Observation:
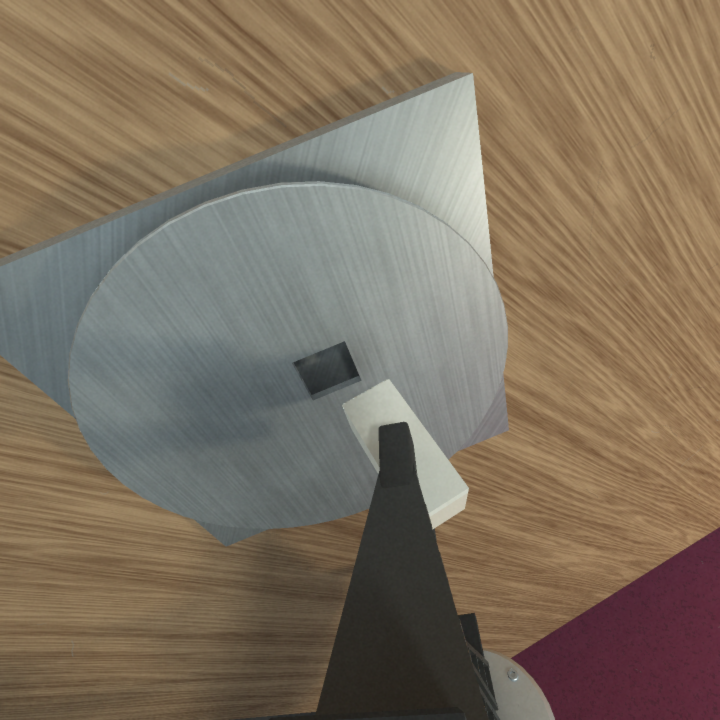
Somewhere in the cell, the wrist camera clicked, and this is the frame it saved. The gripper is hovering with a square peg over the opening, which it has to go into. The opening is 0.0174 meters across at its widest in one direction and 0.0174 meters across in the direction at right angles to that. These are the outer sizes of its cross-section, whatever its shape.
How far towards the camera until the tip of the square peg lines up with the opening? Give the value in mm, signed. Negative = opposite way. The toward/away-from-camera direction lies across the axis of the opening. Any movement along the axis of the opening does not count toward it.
5.4

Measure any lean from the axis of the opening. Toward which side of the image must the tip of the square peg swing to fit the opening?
Right

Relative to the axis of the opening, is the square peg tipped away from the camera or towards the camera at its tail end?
away

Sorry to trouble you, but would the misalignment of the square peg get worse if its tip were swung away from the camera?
No

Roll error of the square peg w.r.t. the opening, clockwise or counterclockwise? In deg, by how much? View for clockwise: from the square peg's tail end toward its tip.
clockwise, 3 degrees

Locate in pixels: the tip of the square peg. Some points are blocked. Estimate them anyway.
[368, 403]

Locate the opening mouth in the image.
[328, 372]

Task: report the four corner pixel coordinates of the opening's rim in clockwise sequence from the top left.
[291, 362], [344, 341], [361, 380], [312, 400]

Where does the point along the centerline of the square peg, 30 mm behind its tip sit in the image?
[424, 489]

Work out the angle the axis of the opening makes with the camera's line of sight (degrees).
39 degrees

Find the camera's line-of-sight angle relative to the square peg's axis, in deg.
61 degrees

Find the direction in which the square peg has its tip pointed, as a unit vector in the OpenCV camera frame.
[-0.47, -0.68, 0.57]

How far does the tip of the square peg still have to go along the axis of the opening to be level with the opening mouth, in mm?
13.6 mm

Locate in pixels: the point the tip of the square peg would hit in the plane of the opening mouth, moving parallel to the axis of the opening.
[357, 375]
